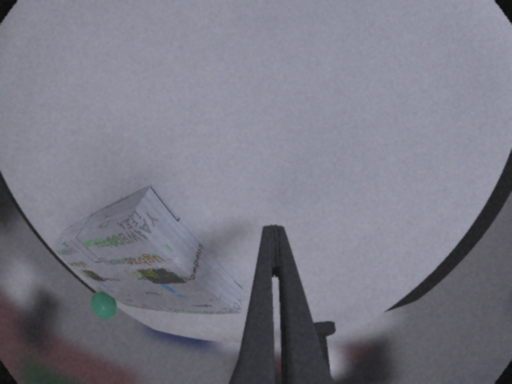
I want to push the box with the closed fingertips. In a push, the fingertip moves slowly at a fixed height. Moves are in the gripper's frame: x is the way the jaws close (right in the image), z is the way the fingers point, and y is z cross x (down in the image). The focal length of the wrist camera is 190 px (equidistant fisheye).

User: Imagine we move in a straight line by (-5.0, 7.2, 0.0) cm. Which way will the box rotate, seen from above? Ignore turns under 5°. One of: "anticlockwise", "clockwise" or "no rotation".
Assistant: clockwise

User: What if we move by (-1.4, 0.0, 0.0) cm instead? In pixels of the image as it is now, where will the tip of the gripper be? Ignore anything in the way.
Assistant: (242, 230)
